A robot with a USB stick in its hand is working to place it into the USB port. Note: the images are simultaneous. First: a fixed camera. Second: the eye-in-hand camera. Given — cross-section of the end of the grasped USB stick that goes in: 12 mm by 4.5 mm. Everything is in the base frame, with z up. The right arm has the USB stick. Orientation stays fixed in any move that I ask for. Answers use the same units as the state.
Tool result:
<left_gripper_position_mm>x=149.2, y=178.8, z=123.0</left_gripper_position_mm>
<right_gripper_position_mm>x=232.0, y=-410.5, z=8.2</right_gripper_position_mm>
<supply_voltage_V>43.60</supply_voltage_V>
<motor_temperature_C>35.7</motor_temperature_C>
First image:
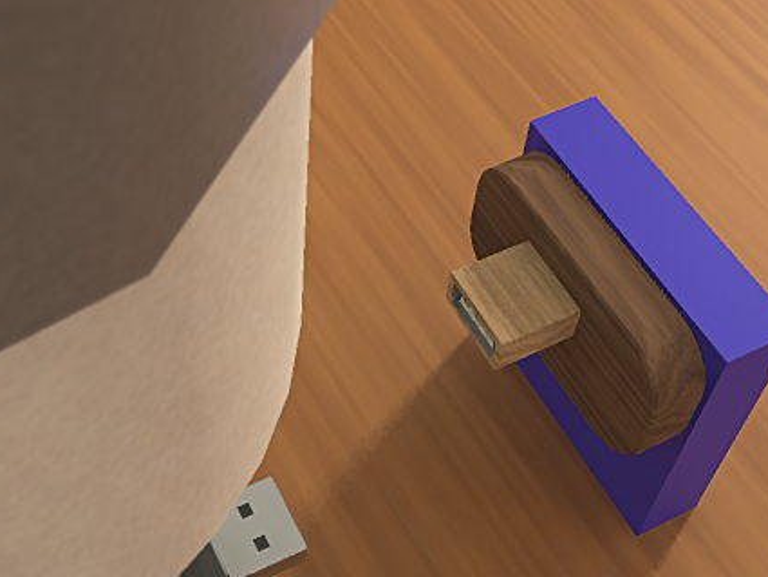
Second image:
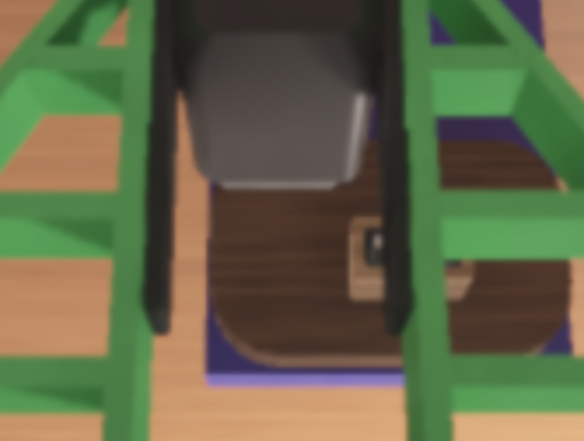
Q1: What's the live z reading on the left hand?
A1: 123.0
